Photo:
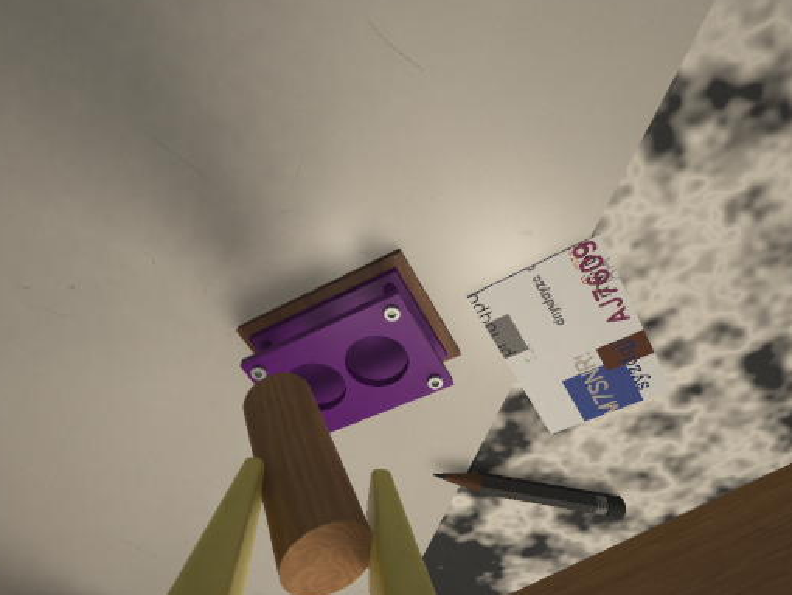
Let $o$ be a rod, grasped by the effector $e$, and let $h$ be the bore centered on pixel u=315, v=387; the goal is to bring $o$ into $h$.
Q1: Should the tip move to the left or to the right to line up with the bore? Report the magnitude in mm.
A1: 12.3 mm right
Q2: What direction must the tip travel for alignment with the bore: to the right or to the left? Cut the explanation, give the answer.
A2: Right
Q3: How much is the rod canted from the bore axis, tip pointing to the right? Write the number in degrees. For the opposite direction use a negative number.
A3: -20.1
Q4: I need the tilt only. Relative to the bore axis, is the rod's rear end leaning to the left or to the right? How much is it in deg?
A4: 20.1° right
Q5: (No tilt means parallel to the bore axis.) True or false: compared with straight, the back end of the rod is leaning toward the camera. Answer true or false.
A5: true
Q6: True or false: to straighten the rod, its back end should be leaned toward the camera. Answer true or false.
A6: false
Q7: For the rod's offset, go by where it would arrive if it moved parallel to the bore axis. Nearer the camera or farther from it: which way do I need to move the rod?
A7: Farther from it.
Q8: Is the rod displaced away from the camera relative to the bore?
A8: No
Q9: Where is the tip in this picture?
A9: x=278, y=402
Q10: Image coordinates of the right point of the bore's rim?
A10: x=345, y=392
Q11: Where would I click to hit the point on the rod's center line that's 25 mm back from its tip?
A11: x=295, y=457
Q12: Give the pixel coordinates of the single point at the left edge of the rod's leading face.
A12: x=243, y=404
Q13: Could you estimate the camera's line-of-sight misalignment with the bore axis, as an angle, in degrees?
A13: 42.3
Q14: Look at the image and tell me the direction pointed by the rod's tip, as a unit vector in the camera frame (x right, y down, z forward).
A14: [-0.30, -0.34, 0.89]
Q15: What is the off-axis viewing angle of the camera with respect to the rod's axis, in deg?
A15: 39.8
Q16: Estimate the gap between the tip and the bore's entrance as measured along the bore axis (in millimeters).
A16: 26.6
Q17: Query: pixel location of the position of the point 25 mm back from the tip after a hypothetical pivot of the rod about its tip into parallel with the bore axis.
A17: x=263, y=465
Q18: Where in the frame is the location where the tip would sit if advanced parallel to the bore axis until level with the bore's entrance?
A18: x=289, y=352
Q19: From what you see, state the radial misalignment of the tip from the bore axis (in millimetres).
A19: 19.4
